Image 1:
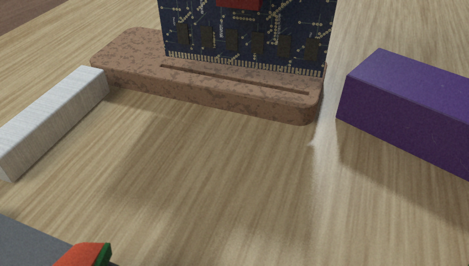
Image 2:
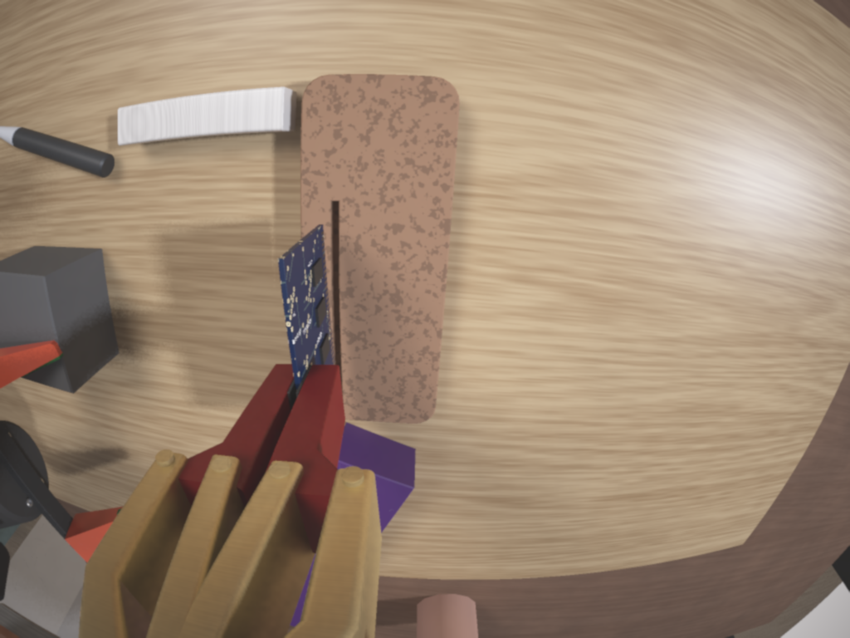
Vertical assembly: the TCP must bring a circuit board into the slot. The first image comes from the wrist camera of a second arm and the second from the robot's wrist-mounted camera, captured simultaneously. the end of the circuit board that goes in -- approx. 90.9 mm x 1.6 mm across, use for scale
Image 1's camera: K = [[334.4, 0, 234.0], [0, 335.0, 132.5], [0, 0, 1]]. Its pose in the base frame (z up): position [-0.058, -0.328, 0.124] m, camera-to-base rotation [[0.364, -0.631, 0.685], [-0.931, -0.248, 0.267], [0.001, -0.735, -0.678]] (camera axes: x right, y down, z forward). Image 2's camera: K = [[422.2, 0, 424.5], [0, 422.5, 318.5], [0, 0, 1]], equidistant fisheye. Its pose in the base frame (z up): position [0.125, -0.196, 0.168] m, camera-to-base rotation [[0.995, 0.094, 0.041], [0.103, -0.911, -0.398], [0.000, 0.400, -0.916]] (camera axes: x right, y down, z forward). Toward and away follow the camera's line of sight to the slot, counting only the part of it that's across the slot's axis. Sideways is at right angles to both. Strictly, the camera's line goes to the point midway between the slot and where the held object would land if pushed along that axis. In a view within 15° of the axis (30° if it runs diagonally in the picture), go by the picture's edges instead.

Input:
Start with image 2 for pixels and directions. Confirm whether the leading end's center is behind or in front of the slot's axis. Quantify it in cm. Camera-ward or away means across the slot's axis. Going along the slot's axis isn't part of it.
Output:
behind, 0.57 cm
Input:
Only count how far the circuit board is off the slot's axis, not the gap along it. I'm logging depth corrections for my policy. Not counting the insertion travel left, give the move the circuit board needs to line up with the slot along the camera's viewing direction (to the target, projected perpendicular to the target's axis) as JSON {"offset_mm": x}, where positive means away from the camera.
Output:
{"offset_mm": -5.7}
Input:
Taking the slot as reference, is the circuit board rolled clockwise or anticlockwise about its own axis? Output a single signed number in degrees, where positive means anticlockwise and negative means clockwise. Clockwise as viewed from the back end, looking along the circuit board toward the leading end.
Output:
3
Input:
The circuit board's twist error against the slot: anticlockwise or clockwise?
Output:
The twist error is anticlockwise.
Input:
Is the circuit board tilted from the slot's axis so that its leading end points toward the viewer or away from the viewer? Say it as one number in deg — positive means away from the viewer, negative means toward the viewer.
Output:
1
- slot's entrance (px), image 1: (230, 78)
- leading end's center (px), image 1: (240, 65)
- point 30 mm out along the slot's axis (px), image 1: (230, 30)
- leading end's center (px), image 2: (330, 340)
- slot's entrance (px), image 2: (335, 316)
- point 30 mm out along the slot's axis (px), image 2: (319, 350)
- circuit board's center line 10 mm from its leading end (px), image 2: (325, 352)
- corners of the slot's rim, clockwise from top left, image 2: (330, 203), (339, 203), (343, 408), (336, 407)
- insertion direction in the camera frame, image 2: [0.00, -0.40, 0.92]
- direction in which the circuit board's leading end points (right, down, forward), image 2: [-0.02, -0.39, 0.92]
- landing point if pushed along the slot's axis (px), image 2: (335, 329)
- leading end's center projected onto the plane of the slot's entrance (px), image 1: (240, 80)
